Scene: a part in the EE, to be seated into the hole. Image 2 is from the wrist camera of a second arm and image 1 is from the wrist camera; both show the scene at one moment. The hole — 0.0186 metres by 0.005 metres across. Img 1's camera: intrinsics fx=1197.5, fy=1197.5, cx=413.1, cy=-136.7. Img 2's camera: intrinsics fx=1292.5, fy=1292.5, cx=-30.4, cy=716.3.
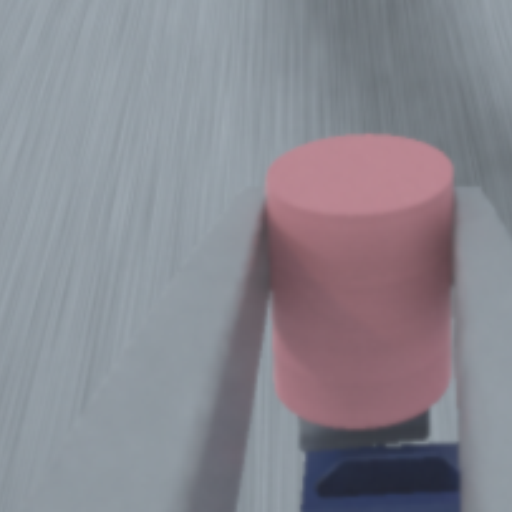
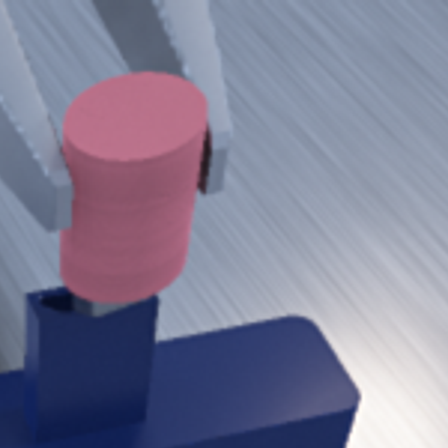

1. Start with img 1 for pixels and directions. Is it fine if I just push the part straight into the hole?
Not yet. Tilt the part's back end 4° to the left and 8° nearer to the camera, pivoting on its lower end. Turn it 7° clockwise, as seen from its back end. Move the part 0.0029 m to the right and 0.0047 m nearer to the camera. Then slide it straight in.

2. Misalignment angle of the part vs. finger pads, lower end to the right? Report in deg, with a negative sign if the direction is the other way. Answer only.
0
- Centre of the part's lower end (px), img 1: [364, 438]
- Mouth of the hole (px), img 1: [391, 474]
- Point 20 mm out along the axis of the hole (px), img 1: [379, 357]
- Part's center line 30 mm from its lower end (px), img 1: [361, 233]
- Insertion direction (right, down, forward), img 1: [0.06, 0.90, 0.43]
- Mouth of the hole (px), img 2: [92, 296]
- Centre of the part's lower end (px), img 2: [119, 301]
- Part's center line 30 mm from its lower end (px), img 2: [131, 161]
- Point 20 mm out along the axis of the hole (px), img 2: [99, 194]
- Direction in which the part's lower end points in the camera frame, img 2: [0.04, 0.43, 0.90]
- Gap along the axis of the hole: 0.0013 m
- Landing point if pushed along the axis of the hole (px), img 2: [119, 308]
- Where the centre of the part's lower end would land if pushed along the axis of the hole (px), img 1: [364, 445]
